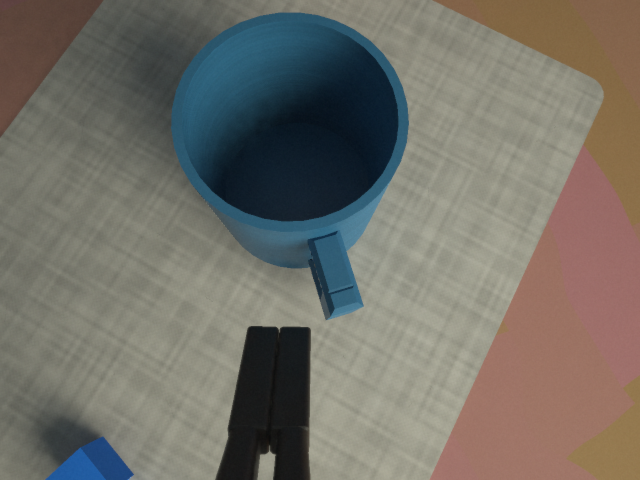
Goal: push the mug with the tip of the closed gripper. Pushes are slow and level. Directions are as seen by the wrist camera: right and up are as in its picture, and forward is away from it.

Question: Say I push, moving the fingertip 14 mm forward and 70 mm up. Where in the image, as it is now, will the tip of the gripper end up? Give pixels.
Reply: (282, 132)

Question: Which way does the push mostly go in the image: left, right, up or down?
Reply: up

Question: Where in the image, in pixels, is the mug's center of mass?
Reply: (299, 179)

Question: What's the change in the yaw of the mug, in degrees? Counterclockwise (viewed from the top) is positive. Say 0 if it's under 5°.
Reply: -8

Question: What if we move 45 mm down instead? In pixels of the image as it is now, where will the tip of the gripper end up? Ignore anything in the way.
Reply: (279, 477)

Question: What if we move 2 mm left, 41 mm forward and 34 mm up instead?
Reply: (282, 233)

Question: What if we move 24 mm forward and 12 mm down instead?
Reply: (285, 358)

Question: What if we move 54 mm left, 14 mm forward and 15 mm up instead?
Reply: (130, 288)

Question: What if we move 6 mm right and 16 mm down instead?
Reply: (299, 388)

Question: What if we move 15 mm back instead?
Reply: (274, 349)
